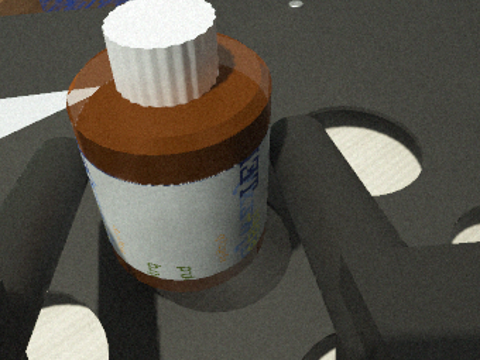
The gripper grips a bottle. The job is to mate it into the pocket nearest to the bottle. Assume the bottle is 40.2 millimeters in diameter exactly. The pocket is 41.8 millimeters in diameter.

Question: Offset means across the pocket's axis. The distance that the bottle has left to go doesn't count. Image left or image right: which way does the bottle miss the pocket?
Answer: Image left
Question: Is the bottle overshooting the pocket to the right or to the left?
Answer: left
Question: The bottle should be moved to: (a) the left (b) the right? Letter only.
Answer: b
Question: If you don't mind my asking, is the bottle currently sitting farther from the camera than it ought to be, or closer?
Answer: closer
